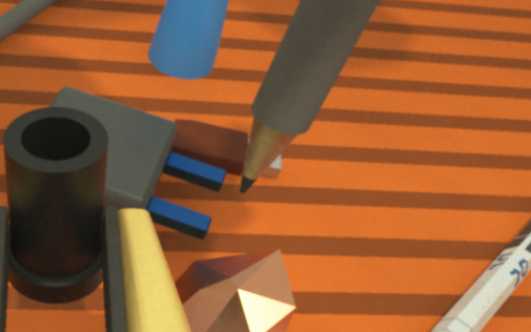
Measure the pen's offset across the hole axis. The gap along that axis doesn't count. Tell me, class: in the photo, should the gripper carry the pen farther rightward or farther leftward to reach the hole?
It should carry it farther leftward.

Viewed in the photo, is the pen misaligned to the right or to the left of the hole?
Right

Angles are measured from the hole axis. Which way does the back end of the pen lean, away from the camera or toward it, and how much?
Away from the camera, 3 degrees.

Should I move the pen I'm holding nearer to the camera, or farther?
I should move it farther.

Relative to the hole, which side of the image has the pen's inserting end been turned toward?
Left

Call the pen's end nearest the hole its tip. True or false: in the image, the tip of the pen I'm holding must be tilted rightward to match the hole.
True

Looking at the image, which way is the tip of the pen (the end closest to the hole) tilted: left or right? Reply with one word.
left
